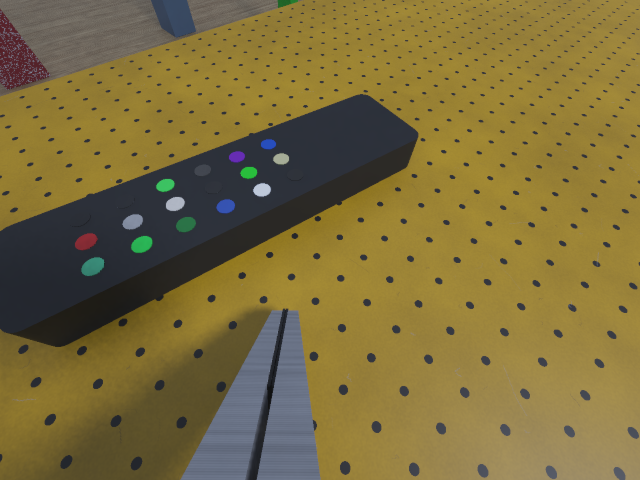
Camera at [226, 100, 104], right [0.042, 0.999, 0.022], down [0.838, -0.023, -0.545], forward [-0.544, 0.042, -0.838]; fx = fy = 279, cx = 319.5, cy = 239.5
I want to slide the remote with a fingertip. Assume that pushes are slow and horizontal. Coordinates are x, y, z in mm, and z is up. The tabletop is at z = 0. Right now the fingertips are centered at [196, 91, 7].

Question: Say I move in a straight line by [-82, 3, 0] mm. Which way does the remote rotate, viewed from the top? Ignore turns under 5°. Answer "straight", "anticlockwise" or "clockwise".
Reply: anticlockwise

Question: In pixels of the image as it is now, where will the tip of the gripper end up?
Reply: [295, 160]

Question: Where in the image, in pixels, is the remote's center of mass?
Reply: [244, 191]
